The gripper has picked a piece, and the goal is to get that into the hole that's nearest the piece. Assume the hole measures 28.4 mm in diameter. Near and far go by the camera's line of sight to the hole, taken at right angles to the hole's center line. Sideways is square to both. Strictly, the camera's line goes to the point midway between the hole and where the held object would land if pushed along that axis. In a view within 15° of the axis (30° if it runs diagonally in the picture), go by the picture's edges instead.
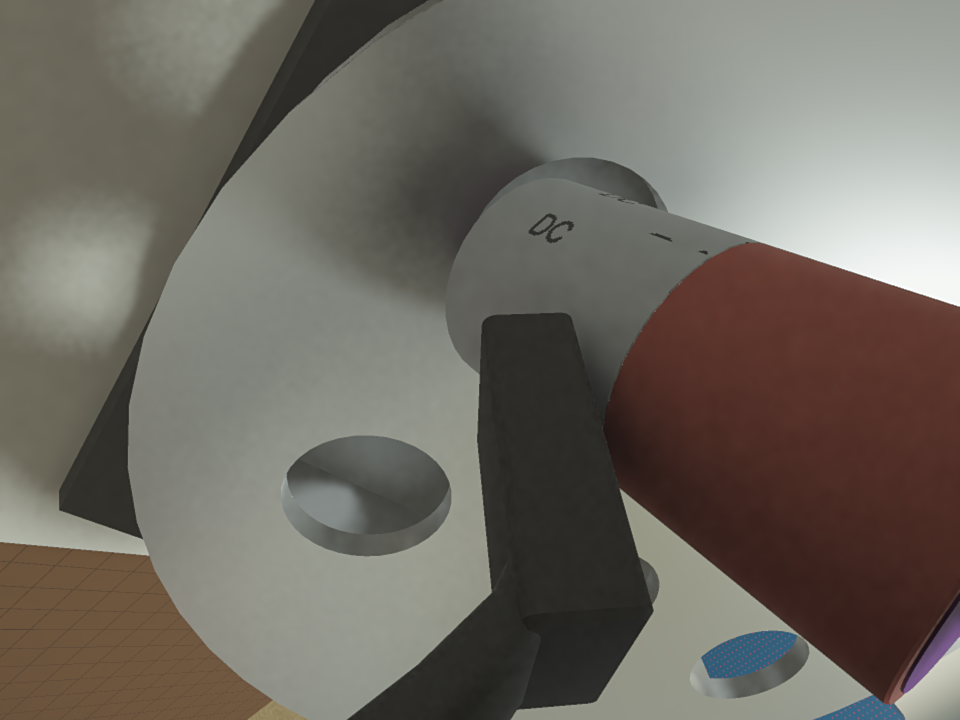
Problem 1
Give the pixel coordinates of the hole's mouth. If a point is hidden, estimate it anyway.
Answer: (570, 265)

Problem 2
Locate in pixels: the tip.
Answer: (533, 284)

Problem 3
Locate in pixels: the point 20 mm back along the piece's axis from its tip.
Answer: (656, 351)

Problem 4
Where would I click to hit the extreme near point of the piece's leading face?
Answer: (500, 195)

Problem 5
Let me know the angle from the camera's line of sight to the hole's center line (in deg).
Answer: 27

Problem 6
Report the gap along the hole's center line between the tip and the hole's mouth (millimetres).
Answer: 6.1

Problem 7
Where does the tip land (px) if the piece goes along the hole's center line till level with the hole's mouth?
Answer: (525, 264)

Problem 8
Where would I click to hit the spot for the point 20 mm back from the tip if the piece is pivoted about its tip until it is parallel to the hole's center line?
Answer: (567, 373)

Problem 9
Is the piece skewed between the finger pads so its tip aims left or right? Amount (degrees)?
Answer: 29° left

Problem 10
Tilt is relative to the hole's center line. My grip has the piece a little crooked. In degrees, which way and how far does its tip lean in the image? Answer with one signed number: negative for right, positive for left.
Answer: 26°

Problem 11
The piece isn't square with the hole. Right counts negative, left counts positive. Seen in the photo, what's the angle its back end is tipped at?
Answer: -26°

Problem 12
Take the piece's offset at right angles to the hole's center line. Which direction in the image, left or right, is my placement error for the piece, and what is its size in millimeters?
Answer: Left, 5.3 mm

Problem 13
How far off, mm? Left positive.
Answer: 5.3 mm

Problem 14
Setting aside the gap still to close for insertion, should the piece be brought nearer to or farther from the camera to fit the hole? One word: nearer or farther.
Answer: farther
